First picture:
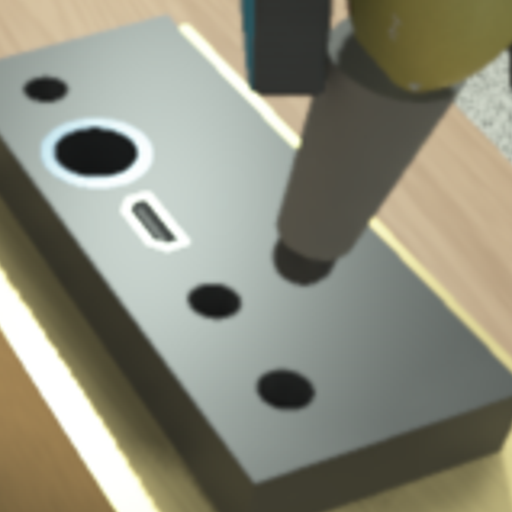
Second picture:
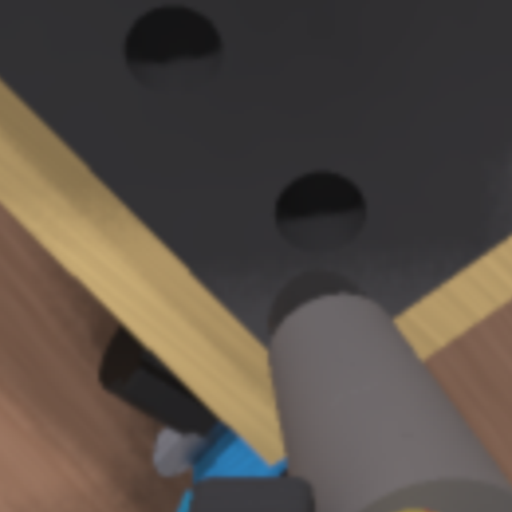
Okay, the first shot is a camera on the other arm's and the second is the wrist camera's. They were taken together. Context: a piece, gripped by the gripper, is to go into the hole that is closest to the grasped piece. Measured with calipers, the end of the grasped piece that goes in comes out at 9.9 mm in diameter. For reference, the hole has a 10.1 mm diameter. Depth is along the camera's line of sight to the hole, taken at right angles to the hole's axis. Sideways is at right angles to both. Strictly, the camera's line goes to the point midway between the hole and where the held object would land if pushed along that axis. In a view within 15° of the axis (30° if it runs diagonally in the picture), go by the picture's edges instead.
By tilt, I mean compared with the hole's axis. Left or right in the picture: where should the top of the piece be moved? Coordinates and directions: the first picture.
Left
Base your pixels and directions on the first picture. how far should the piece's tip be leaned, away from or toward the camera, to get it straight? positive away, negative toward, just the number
-2°
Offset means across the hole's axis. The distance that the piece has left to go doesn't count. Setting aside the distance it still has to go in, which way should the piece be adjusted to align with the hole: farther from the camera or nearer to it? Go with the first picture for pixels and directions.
Nearer
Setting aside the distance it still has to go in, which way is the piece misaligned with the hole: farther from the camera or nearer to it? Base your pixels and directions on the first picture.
Farther
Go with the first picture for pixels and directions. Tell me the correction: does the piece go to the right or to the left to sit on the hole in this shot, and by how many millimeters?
To the right, 2.8 millimeters
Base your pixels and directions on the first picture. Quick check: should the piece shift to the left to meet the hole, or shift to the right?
It should shift to the right.
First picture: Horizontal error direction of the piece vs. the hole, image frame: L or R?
L
